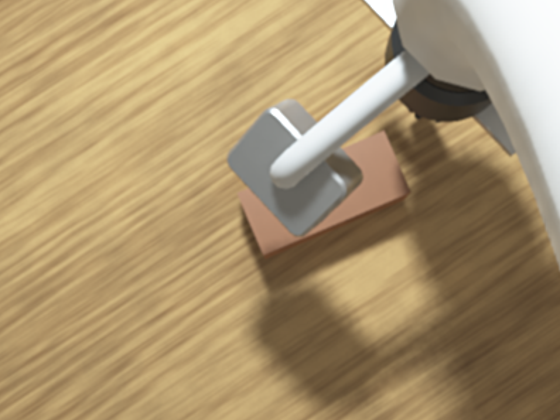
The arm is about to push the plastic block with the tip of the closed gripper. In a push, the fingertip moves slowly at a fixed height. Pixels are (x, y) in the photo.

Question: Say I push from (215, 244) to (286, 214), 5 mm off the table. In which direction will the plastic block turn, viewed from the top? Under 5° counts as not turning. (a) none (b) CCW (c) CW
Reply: a
